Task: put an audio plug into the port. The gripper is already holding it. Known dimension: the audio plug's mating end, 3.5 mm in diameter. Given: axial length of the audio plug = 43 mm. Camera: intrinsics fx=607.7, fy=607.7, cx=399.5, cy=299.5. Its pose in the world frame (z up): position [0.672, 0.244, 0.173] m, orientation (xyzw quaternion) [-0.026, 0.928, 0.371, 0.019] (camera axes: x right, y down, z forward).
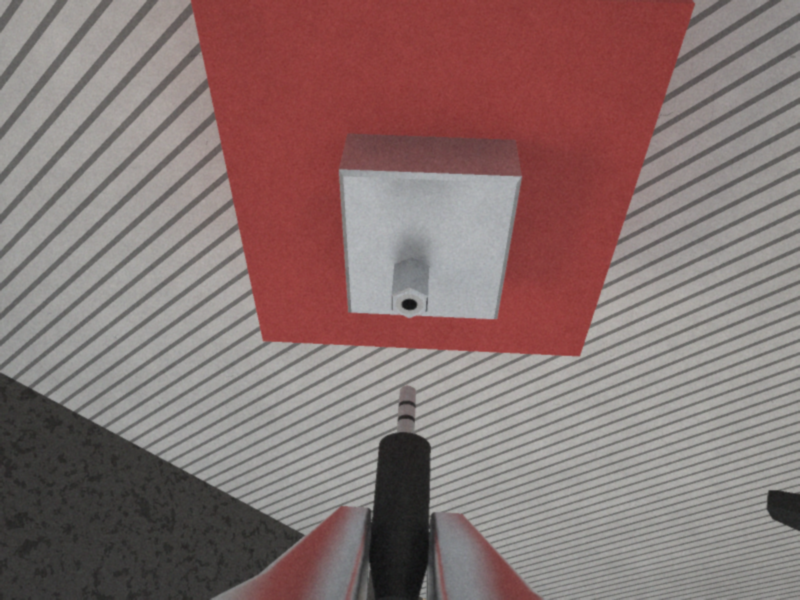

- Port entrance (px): (409, 304)
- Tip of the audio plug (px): (408, 389)
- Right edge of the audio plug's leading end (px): (413, 389)
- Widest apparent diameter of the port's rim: 16 px
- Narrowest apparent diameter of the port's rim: 12 px
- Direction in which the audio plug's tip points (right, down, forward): [0.05, -0.69, 0.72]
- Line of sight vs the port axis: 44°
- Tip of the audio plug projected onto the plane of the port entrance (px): (412, 315)
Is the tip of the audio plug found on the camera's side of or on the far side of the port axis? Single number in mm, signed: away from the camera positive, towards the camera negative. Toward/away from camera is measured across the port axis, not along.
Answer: 3.6
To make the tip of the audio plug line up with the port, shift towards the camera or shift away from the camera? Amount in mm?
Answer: Towards, 3.6 mm
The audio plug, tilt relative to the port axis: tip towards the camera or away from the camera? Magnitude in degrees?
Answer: 0°
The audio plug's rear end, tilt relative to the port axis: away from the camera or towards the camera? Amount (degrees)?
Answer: 0°
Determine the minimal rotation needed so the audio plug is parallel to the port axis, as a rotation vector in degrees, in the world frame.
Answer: [0, 0, 0]
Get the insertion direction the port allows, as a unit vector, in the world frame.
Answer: [0.00, 0.00, -1.00]
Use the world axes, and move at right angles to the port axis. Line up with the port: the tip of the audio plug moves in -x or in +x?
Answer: +x
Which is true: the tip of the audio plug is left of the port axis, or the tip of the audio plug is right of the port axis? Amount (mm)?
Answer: Right, 0.8 mm
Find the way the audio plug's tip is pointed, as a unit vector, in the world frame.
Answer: [0.00, 0.00, -1.00]
